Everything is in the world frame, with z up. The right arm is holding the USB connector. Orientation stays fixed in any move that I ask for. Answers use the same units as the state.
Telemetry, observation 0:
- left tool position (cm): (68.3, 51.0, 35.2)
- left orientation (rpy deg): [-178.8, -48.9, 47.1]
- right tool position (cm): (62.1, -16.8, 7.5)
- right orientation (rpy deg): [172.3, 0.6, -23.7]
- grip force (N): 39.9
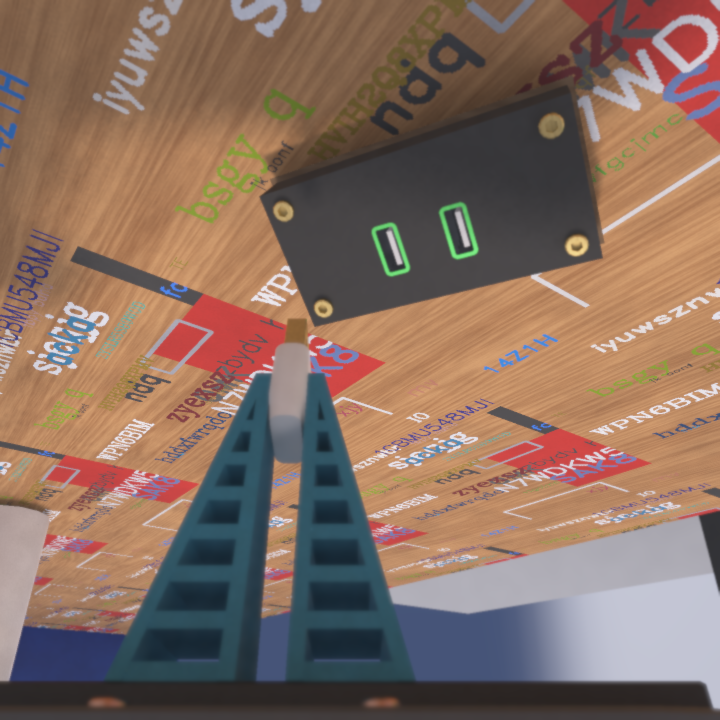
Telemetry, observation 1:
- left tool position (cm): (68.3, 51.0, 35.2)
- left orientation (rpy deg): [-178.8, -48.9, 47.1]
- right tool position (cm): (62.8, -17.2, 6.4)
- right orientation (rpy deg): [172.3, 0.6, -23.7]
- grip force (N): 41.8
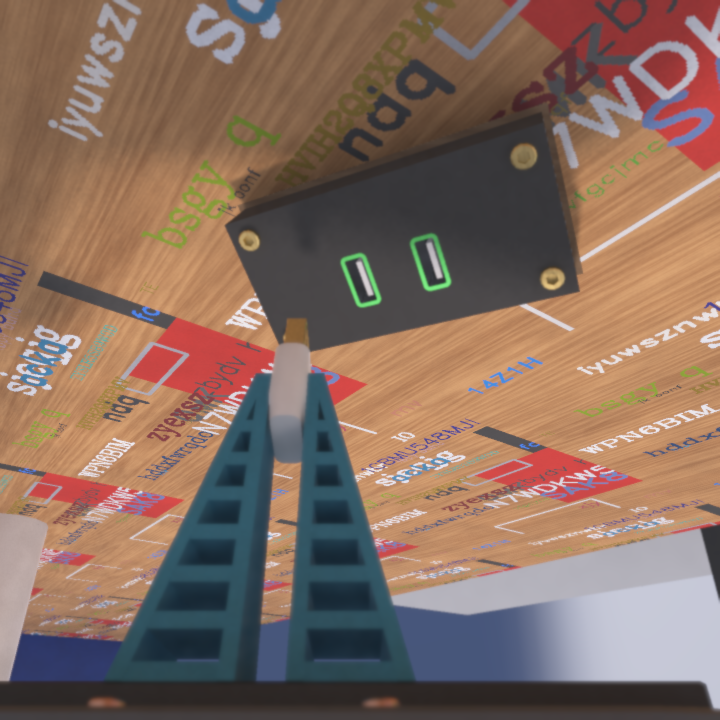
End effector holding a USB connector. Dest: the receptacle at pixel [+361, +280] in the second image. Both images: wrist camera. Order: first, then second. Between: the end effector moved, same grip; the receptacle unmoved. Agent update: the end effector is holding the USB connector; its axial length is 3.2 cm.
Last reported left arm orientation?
[-178.8, -48.9, 47.1]

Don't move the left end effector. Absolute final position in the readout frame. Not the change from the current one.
(68.3, 51.0, 35.2)

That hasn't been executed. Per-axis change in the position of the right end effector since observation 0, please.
(0.7, -0.4, -1.1)
